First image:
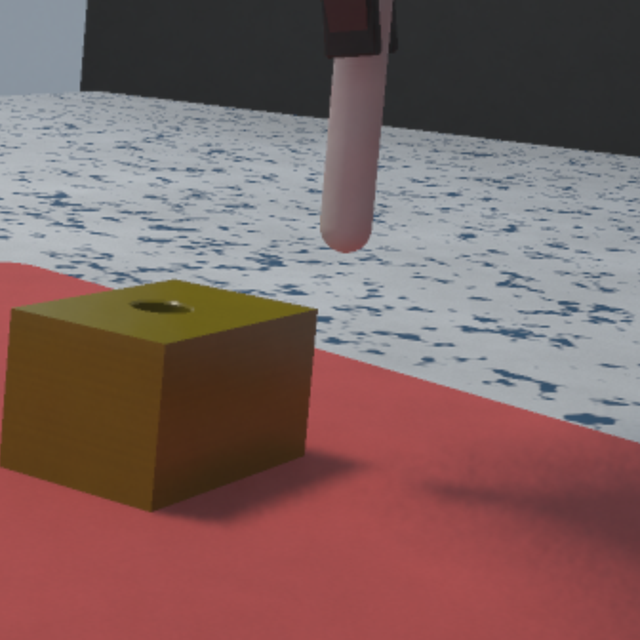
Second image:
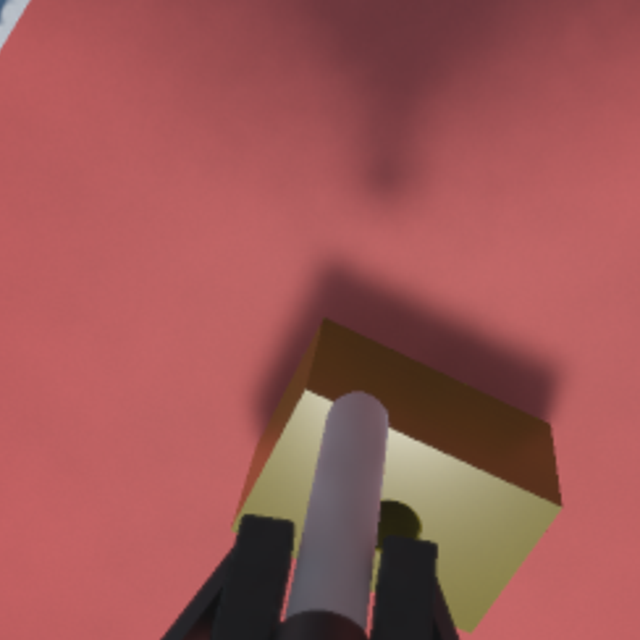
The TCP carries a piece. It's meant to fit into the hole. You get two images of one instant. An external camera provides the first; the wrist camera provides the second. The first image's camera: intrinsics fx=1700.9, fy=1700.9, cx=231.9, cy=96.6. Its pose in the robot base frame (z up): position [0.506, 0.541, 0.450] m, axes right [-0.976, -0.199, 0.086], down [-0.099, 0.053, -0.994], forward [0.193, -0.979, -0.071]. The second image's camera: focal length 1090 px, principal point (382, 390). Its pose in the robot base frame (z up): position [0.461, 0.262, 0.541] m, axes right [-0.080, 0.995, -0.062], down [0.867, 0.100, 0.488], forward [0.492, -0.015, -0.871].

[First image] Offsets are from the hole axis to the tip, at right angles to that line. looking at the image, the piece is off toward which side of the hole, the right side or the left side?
the right side

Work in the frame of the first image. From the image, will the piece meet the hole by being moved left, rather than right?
Yes

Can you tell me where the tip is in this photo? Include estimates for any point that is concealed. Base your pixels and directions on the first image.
(343, 252)

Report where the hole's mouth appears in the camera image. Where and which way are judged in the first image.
(161, 306)

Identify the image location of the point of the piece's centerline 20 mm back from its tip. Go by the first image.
(354, 135)

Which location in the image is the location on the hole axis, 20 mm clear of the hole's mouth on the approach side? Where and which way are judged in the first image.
(171, 189)

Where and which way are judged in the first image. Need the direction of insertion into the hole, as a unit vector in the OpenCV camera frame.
[-0.09, 0.99, 0.07]

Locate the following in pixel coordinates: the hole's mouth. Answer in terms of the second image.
(388, 527)

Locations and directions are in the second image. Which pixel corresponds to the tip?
(359, 408)

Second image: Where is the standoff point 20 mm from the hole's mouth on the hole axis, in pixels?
(380, 606)

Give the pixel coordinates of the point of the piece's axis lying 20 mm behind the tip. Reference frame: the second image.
(347, 487)

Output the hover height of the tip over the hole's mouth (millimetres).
11.9

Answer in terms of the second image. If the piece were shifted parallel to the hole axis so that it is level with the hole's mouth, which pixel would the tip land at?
(366, 369)

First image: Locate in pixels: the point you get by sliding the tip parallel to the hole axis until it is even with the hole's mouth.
(337, 321)

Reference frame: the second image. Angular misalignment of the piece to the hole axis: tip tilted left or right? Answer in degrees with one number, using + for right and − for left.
0

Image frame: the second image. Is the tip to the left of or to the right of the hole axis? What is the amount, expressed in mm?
6.7 mm left
